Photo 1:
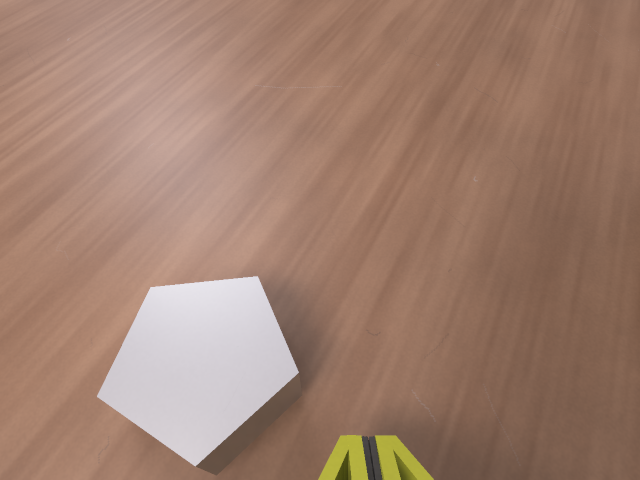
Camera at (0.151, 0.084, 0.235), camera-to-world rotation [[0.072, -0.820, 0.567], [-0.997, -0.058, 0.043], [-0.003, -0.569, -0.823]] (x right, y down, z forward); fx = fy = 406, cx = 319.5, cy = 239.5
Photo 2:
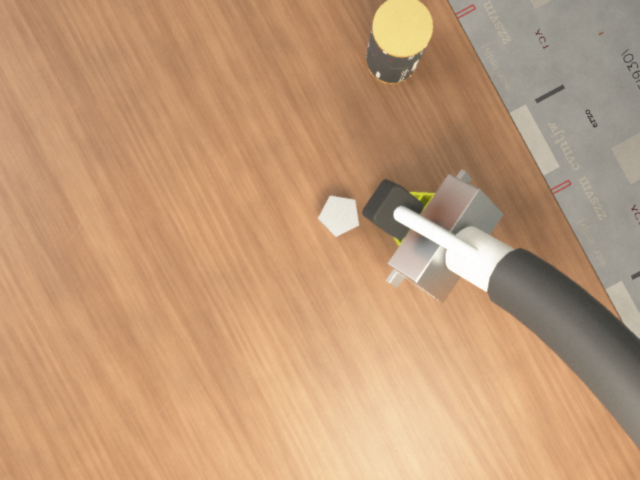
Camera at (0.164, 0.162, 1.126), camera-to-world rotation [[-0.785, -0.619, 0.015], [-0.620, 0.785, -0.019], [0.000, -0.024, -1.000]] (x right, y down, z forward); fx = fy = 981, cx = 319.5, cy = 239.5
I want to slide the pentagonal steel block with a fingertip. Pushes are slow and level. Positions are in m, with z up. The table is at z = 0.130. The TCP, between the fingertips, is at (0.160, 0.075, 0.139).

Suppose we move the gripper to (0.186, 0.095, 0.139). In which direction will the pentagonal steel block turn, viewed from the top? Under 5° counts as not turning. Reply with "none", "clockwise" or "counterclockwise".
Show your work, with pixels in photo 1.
The push goes from (366, 472) to (285, 343).
In photo 1, it goes mostly up.
The center of mass is at (210, 366).
The push's line passes right of the center of mass.
Pushing up, right of the center of mass, turns it counterclockwise.
Answer: counterclockwise

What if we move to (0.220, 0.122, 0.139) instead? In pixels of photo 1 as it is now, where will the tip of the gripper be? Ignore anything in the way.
(209, 225)

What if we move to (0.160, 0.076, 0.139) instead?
(360, 471)
